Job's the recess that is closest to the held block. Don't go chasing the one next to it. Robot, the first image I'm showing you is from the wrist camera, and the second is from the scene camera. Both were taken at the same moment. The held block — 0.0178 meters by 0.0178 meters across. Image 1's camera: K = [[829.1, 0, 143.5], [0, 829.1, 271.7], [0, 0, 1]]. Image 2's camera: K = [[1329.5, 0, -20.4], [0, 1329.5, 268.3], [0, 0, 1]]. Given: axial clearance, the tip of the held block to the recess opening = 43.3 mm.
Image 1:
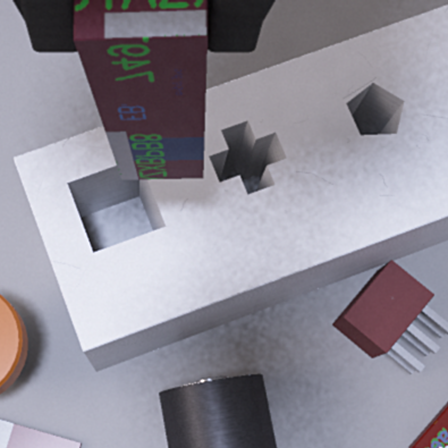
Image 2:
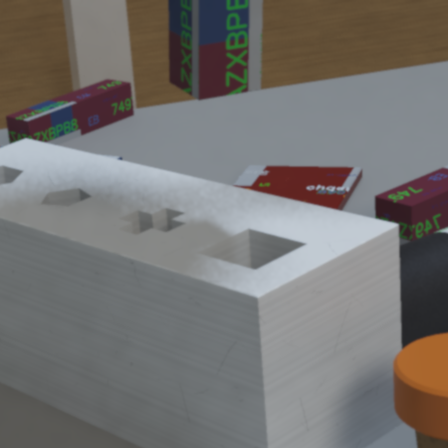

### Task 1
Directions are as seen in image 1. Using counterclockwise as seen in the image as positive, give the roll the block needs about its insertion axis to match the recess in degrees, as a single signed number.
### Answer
21
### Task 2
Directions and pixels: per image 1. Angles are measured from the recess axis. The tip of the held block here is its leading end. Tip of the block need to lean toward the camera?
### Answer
Yes
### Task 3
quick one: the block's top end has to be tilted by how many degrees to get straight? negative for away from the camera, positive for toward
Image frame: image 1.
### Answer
-3°
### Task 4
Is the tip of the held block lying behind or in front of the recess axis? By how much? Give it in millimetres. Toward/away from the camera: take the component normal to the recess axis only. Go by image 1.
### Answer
1.7 mm behind
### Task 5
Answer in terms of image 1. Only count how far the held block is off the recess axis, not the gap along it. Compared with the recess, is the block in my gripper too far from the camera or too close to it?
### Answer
It's too far from the camera.
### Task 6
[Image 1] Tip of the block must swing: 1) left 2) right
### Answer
1
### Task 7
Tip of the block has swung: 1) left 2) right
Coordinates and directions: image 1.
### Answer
2
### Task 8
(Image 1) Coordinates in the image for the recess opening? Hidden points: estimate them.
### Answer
(116, 204)
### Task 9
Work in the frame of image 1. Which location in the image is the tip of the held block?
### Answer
(162, 140)
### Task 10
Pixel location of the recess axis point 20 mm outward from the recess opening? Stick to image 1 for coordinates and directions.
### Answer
(113, 181)
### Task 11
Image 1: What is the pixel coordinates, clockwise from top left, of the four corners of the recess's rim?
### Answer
(66, 182), (139, 157), (166, 226), (93, 253)
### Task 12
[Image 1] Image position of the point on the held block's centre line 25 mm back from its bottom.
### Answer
(156, 99)
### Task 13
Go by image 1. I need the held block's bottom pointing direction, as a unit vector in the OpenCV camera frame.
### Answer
[0.06, 0.15, 0.99]
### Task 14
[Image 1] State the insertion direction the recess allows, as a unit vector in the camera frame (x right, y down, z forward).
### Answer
[0.00, 0.20, 0.98]
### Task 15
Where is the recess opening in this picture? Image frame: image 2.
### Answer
(251, 248)
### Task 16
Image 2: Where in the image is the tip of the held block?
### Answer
(214, 86)
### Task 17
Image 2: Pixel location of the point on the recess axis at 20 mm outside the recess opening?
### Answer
(247, 178)
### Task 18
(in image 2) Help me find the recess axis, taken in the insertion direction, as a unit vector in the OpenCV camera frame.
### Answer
[0.14, 0.92, 0.38]
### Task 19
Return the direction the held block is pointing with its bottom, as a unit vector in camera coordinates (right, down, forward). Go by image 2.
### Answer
[0.07, 0.90, 0.42]
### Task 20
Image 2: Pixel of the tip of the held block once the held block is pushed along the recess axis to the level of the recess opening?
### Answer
(225, 237)
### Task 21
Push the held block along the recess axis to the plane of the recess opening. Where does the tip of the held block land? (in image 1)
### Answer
(158, 197)
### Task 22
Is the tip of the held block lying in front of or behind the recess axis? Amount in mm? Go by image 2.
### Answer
9.5 mm behind
